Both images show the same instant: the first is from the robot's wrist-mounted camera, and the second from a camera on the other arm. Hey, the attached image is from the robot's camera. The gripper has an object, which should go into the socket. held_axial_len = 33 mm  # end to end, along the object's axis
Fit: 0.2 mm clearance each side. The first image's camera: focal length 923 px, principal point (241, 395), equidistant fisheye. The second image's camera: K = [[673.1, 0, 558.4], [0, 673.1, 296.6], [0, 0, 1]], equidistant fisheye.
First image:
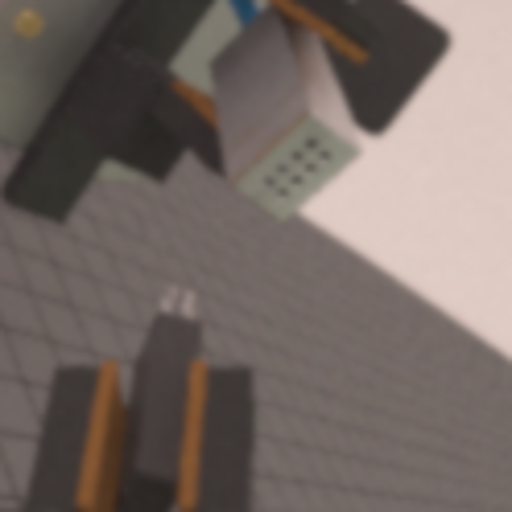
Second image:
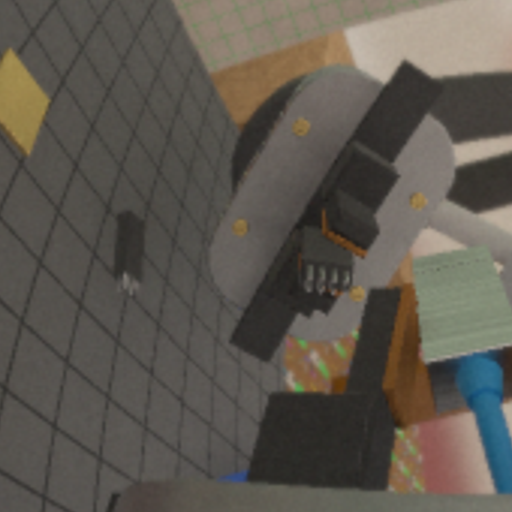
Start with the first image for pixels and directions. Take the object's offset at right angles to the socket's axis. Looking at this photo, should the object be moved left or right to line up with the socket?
It should be moved right.
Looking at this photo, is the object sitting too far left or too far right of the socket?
It's sitting too far left.
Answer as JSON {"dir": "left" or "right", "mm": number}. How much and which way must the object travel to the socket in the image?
{"dir": "right", "mm": 18.9}
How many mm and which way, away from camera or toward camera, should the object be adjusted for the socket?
17.4 mm toward the camera.
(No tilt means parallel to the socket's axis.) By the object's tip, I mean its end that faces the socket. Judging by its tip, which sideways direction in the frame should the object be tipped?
Left
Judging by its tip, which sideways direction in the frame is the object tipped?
Right
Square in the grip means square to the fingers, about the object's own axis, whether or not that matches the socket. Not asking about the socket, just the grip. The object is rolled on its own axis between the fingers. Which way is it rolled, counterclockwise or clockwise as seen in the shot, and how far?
Clockwise, 23°
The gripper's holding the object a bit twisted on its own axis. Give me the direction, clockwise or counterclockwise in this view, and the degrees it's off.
Clockwise, 23°
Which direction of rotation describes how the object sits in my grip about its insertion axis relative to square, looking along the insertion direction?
Clockwise
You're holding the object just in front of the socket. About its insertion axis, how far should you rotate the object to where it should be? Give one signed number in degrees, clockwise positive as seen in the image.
+22°
